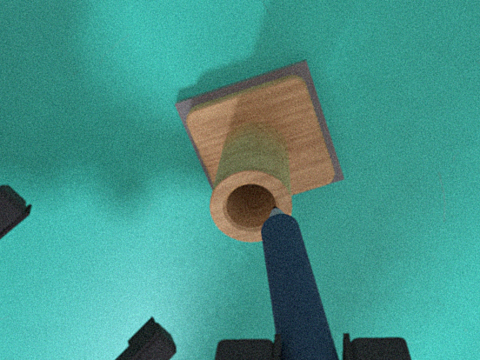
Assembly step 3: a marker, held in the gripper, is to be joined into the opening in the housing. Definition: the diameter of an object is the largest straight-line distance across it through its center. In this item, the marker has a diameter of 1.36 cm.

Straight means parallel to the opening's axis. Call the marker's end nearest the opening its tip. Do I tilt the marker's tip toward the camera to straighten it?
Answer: Yes.
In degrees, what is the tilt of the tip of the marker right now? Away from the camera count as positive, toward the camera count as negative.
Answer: +4°
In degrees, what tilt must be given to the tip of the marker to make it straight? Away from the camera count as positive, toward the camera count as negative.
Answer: -4°
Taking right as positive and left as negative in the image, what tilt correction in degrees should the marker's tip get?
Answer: 5°
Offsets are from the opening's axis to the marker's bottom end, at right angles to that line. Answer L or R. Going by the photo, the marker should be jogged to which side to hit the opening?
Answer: L
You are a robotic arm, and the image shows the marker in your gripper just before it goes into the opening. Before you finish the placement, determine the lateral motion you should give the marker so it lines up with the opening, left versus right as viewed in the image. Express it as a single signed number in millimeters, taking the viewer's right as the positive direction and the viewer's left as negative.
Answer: -9 mm
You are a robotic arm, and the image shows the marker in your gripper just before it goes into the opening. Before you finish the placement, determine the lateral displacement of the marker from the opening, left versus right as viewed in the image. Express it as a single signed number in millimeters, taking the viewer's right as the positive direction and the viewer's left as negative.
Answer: +9 mm
